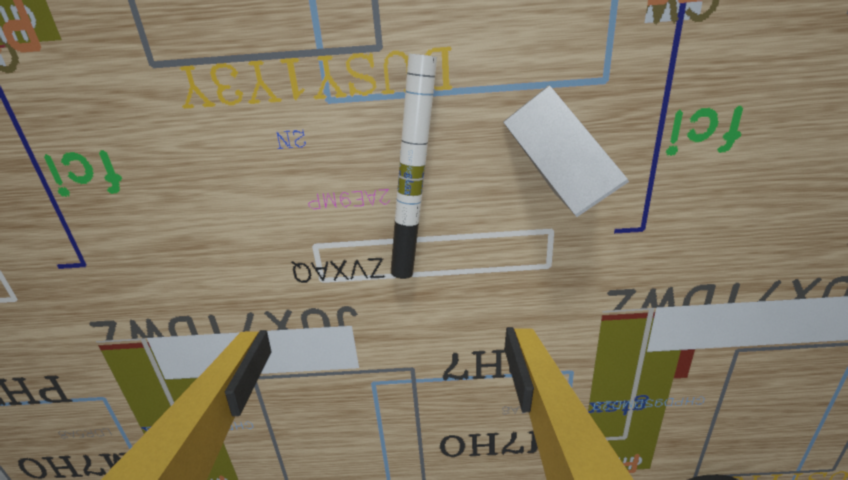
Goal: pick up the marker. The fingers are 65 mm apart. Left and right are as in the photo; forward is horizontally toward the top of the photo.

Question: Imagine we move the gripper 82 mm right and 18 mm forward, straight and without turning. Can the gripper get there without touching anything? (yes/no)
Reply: yes

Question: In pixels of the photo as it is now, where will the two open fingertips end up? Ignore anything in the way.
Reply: (577, 281) and (827, 278)

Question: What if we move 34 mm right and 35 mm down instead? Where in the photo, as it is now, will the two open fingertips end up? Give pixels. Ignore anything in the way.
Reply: (400, 275) and (581, 273)
